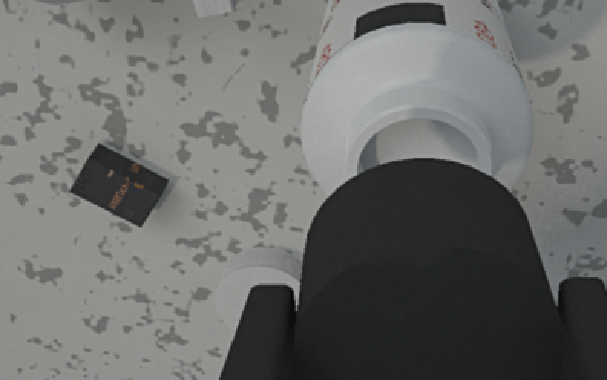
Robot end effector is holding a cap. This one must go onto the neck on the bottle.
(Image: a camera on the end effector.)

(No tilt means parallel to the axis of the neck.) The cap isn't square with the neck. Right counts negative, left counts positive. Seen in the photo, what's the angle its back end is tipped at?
-2.1°
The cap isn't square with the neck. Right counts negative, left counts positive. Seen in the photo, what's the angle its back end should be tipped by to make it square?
2.1°
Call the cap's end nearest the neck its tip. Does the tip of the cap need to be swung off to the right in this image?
Yes.
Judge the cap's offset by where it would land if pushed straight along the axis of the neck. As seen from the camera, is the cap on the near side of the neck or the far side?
near
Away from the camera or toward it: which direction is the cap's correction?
Away from the camera.
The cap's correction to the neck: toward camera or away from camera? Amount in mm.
Away from camera, 8 mm.
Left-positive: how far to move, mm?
-1 mm
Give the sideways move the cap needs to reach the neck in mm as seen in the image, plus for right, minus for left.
+1 mm
